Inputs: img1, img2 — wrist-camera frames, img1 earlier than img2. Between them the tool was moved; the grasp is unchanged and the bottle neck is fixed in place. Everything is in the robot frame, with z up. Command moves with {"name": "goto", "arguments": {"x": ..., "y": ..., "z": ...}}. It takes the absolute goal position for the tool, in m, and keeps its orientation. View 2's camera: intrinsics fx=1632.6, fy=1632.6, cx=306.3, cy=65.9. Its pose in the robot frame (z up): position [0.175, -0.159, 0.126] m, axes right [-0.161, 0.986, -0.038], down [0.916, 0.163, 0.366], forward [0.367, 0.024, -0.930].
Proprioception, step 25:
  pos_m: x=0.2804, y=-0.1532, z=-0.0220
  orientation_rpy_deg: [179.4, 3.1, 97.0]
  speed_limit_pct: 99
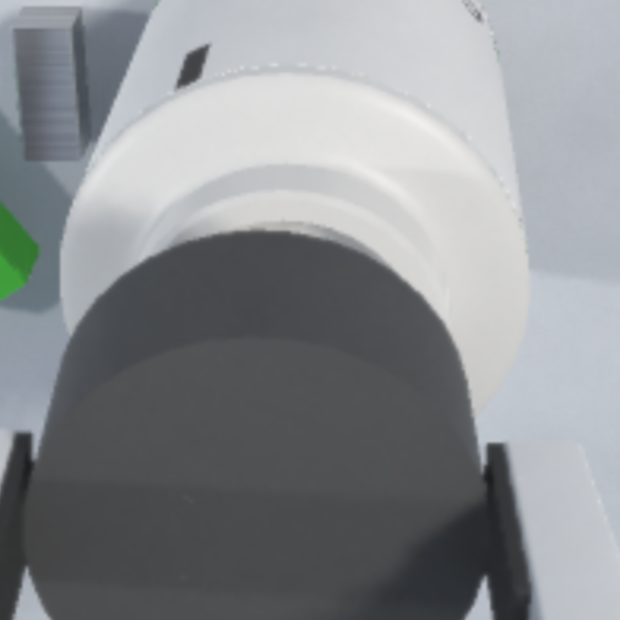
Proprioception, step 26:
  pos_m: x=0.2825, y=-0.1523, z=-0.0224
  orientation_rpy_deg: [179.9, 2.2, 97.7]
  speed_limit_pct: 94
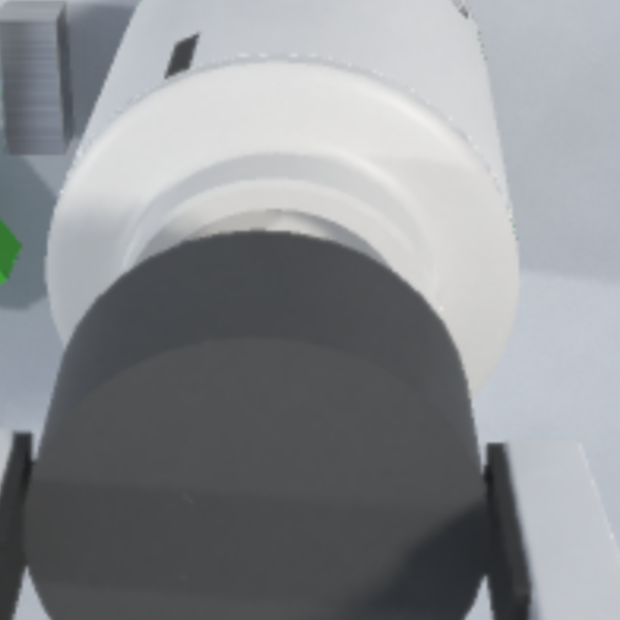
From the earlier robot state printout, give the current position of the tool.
x=0.2825, y=-0.1523, z=-0.0224

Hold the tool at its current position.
{"name": "goto", "arguments": {"x": 0.2825, "y": -0.1523, "z": -0.0224}}

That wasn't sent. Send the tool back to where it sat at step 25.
{"name": "goto", "arguments": {"x": 0.2804, "y": -0.1532, "z": -0.0220}}

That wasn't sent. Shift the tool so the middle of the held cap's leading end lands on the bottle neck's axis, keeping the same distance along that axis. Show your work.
Now at x=0.2825, y=-0.1523, z=-0.0224
Move by x=0.0069, y=0.0010, z=0.0000
x: 0.2825 + 0.0069 = 0.2894
y: -0.1523 + 0.0010 = -0.1513
z: -0.0224 + 0.0000 = -0.0224
Answer: {"name": "goto", "arguments": {"x": 0.2894, "y": -0.1513, "z": -0.0224}}
